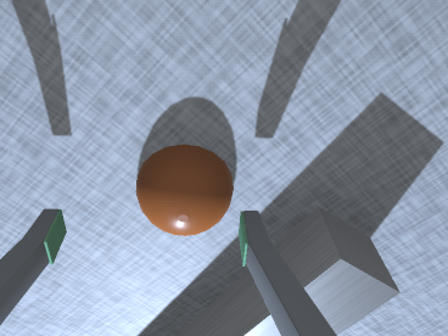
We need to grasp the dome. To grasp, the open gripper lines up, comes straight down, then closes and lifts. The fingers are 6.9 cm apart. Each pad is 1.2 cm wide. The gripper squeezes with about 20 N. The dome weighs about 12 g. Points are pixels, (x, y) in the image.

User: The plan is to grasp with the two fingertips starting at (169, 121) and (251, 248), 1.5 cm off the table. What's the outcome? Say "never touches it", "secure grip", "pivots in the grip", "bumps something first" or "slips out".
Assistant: slips out
